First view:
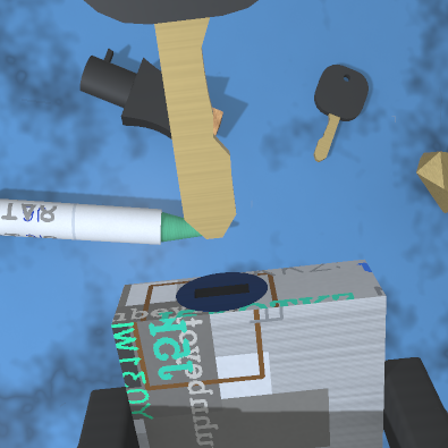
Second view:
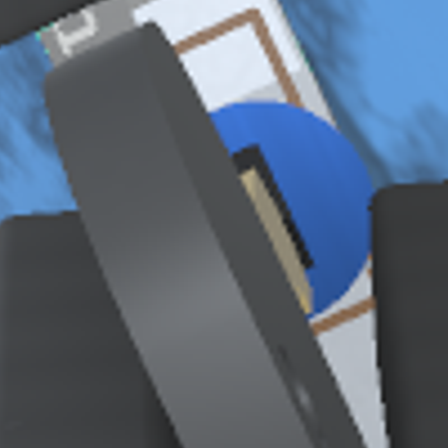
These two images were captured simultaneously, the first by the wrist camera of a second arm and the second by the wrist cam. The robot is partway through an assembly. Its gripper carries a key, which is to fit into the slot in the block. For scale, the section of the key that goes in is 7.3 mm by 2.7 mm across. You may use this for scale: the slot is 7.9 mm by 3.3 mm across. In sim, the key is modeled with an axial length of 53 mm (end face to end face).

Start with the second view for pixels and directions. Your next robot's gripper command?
It's lined up and straight, so push it straight in.
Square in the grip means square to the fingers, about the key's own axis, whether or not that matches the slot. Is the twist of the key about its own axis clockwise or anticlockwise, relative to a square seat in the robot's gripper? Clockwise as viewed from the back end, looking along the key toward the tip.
anticlockwise
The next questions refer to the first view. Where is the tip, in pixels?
[214, 234]
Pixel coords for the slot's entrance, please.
[221, 290]
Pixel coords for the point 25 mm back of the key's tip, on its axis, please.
[188, 30]
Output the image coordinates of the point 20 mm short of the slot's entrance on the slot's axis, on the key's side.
[203, 148]
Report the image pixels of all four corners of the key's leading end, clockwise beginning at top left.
[206, 232], [222, 230], [222, 237], [206, 239]
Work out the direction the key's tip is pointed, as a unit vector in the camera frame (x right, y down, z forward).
[0.10, 0.86, 0.50]
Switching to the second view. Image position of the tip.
[260, 234]
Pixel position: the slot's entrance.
[260, 215]
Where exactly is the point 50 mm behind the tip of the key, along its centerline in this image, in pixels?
[253, 433]
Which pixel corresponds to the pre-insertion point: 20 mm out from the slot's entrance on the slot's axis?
[262, 265]
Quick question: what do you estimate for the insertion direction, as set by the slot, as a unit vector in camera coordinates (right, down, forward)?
[0.02, -0.06, 1.00]
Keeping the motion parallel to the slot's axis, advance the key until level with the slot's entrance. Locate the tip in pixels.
[260, 215]
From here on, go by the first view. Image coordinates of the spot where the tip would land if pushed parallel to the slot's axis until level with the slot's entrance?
[221, 291]
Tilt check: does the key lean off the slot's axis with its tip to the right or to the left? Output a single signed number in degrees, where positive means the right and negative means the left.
0
